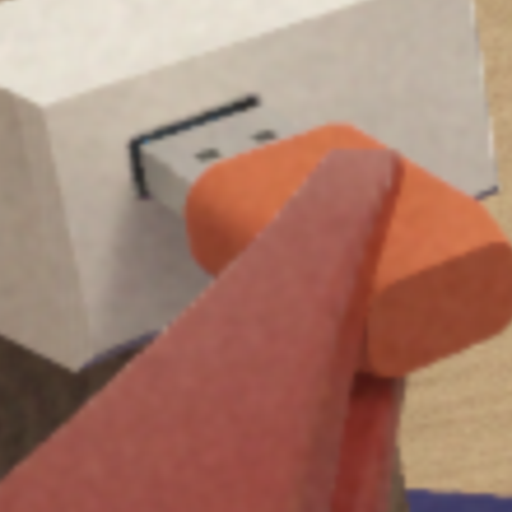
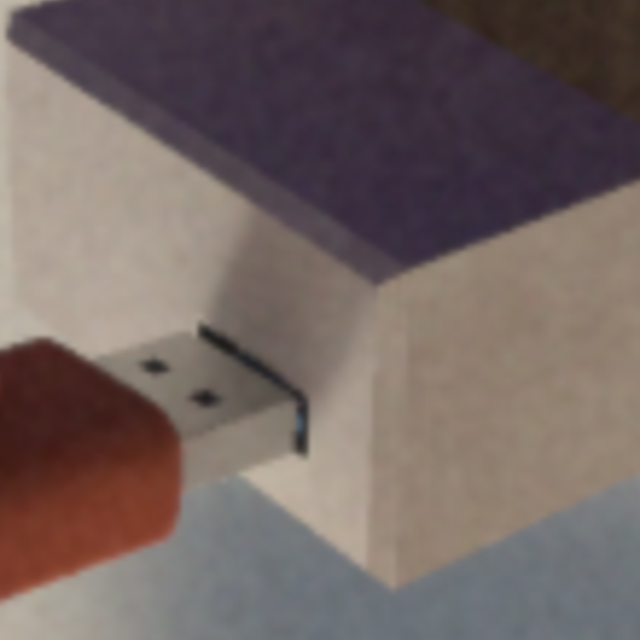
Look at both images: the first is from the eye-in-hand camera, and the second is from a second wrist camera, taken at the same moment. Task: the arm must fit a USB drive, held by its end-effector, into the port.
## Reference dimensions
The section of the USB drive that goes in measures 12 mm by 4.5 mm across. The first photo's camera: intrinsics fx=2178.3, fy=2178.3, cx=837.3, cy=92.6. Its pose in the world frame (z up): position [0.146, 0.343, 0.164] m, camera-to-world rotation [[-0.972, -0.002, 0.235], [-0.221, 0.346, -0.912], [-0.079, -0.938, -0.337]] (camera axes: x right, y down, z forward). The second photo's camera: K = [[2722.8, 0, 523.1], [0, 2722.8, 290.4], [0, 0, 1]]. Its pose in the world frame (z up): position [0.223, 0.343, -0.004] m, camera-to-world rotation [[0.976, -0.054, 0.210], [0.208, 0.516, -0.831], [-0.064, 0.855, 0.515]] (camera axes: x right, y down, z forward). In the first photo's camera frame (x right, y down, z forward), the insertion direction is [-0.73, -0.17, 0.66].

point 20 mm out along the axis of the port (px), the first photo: (333, 192)
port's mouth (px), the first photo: (198, 145)
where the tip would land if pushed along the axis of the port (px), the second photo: (249, 386)
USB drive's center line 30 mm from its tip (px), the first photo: (397, 275)
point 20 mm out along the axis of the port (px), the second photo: (5, 488)
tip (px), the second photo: (239, 390)
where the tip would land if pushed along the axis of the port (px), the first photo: (201, 145)
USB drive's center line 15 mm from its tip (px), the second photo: (68, 448)

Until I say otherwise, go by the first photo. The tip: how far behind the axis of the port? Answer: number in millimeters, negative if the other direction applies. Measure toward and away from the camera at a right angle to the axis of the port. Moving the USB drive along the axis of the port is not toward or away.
0.2
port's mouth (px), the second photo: (251, 388)
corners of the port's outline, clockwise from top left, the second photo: (197, 317), (309, 398), (307, 462), (197, 380)
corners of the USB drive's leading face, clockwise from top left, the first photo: (138, 145), (266, 103), (271, 148), (145, 192)
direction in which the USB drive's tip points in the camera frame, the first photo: [-0.68, -0.31, 0.66]

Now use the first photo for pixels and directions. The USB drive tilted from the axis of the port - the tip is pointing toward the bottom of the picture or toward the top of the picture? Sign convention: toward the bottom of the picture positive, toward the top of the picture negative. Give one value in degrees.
-9

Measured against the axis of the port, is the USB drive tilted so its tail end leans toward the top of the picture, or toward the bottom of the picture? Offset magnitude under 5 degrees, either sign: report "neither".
down
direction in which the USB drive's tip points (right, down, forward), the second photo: [0.67, -0.23, 0.70]
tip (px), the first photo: (206, 147)

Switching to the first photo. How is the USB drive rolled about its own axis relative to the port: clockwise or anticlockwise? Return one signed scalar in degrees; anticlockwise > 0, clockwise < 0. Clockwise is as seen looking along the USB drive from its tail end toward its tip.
1

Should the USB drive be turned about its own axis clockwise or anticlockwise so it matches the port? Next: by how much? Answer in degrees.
clockwise, 1 degree

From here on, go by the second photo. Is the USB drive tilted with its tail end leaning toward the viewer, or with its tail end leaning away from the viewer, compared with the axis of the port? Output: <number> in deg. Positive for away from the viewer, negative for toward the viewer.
-8

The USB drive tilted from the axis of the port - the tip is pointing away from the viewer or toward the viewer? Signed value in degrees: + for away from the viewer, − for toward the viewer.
8
